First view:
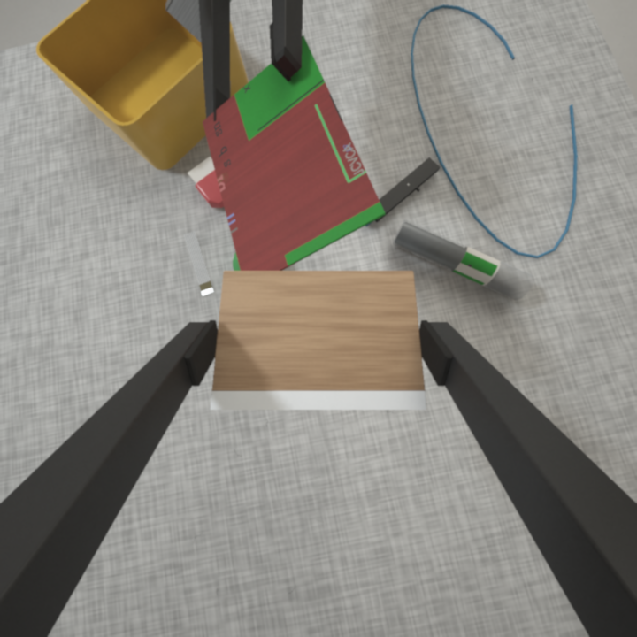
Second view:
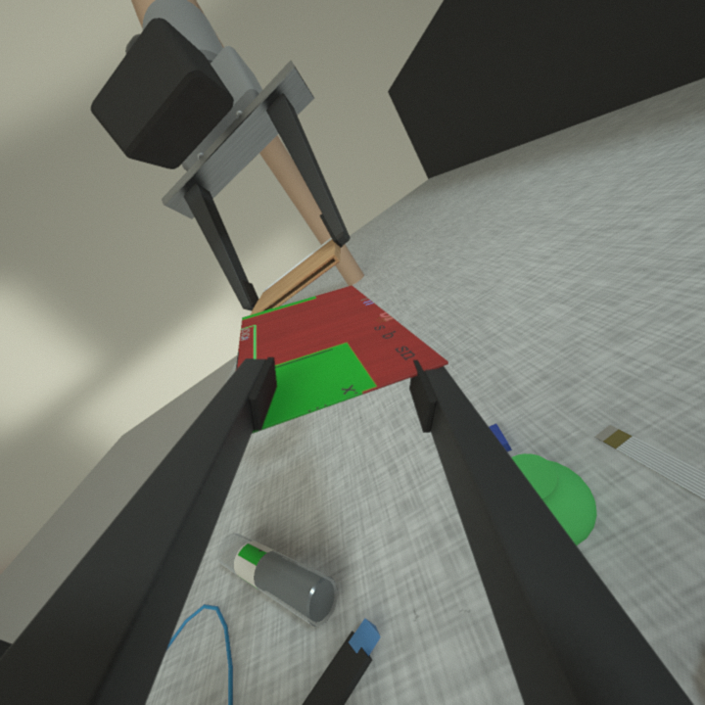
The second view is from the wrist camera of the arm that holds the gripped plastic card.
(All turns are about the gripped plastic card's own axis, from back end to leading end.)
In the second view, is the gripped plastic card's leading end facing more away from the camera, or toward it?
away
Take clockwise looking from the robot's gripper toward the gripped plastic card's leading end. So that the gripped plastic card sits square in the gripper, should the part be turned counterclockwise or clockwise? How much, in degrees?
clockwise, 14°
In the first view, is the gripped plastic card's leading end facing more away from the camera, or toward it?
toward
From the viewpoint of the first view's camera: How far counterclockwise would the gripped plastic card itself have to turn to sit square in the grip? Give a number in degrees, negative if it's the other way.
+14
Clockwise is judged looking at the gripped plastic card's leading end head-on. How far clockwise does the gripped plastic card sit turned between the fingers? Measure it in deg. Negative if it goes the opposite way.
+14
